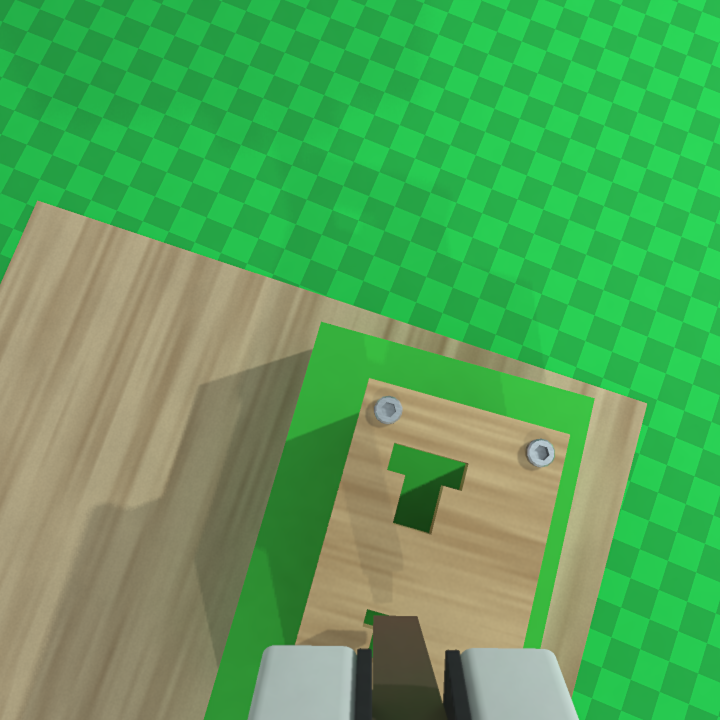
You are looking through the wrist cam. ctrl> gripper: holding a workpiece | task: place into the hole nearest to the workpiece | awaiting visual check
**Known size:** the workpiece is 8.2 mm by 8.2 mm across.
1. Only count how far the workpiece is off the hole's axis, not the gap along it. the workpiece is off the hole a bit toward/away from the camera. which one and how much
toward, 1.4 mm
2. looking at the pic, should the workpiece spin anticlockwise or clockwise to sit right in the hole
clockwise
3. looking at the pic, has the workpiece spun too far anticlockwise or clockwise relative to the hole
anticlockwise
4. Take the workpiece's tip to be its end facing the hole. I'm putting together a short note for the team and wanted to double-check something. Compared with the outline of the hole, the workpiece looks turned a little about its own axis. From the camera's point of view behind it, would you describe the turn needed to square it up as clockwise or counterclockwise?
Clockwise
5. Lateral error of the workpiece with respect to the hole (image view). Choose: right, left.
Right
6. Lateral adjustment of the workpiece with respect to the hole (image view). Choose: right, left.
Left
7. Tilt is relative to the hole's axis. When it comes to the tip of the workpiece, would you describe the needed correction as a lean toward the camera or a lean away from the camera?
Toward
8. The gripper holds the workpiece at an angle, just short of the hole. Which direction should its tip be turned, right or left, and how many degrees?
Left, 3.3 degrees
